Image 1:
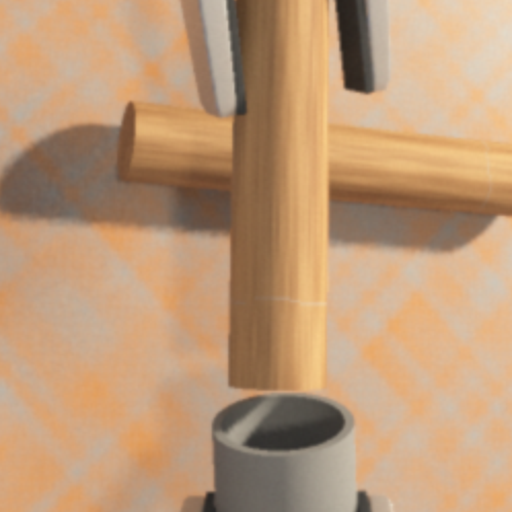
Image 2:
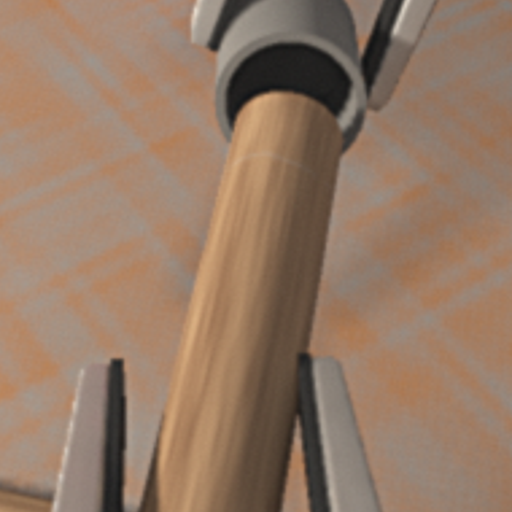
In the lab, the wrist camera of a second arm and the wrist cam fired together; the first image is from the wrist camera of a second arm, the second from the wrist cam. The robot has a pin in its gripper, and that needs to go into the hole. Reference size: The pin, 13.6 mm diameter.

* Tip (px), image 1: (277, 386)
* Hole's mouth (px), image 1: (283, 422)
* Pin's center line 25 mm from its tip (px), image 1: (279, 202)
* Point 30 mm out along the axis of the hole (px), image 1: (275, 207)
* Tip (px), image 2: (289, 135)
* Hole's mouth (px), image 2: (290, 103)
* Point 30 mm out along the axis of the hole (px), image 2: (295, 214)
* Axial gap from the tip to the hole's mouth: 4 mm
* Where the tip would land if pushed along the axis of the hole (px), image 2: (288, 121)
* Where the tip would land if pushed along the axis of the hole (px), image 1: (278, 414)
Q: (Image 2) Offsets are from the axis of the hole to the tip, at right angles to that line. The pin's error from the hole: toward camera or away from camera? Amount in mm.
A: Away from camera, 2 mm.
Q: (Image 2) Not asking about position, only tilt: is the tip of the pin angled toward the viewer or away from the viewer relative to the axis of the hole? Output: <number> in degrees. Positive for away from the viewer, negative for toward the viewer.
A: -16
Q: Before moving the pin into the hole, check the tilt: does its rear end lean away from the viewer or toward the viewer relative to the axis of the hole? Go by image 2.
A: Away
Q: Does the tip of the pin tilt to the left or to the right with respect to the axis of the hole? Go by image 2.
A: Right
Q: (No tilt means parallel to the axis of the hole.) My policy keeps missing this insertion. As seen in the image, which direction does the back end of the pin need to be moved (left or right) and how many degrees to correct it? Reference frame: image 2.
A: Right, 10 degrees
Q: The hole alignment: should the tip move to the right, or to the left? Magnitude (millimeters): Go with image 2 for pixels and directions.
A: 0 mm
